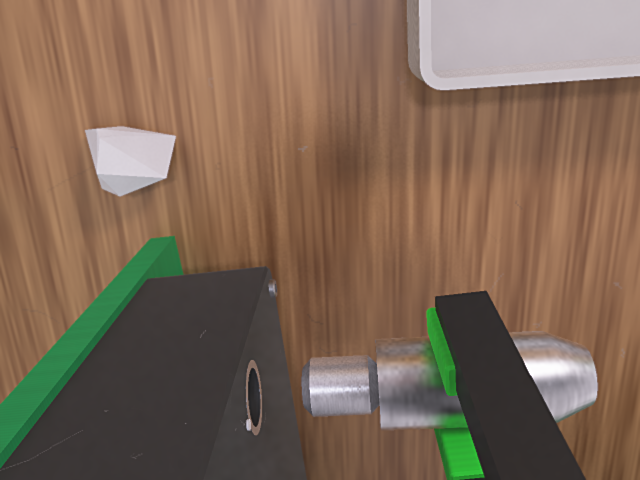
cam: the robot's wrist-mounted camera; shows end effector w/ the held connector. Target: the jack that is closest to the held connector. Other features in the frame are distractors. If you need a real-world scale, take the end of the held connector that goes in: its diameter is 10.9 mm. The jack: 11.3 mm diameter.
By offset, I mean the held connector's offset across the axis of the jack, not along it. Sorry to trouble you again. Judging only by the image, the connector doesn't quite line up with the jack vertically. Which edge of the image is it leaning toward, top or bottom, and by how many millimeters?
Top, 1.0 mm
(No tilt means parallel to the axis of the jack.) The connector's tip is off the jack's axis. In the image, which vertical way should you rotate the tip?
Down
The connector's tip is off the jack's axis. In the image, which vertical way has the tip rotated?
Up
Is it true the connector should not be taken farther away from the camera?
No
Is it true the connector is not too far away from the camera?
Yes
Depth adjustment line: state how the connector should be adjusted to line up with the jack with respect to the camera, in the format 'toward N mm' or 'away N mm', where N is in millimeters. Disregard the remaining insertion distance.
away 2.9 mm
